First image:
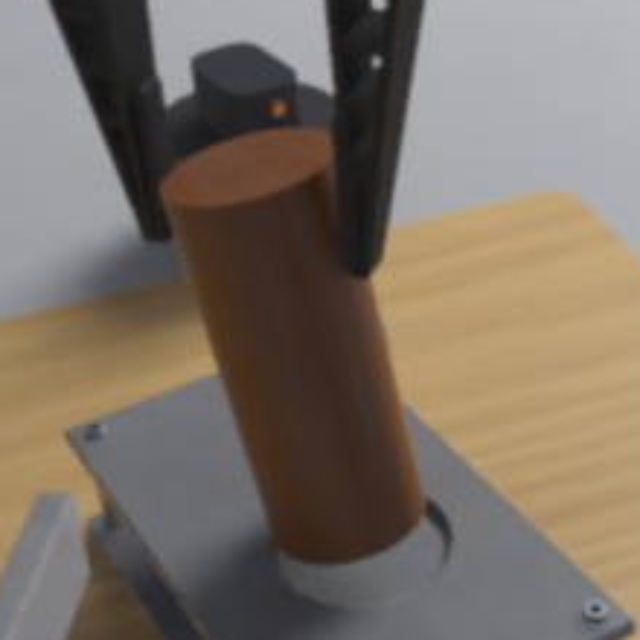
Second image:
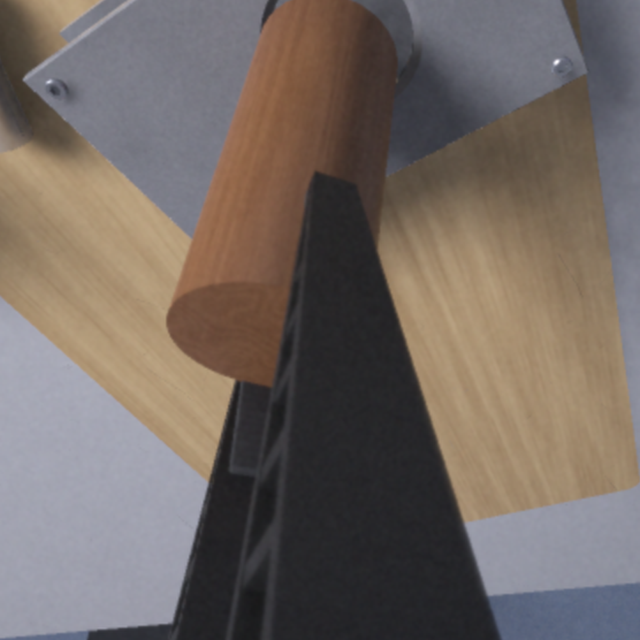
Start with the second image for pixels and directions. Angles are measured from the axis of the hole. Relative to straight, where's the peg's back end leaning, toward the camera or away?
It's leaning away from the camera.

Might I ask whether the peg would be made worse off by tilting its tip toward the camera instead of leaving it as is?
Yes

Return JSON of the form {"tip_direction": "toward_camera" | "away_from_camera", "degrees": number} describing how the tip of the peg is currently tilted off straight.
{"tip_direction": "toward_camera", "degrees": 10}

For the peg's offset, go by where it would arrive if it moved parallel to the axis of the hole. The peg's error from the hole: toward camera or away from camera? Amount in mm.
Away from camera, 2.5 mm.

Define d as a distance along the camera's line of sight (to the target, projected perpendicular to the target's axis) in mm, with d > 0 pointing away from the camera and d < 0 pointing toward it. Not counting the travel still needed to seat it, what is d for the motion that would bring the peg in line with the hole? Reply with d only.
-2.5

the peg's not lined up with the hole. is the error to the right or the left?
to the left

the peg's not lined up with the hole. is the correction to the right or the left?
to the right

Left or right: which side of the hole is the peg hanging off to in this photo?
left

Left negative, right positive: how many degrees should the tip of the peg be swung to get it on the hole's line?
-6°

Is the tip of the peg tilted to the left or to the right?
The tip is tilted to the right.

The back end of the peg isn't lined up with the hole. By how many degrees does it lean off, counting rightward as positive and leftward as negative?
-6°
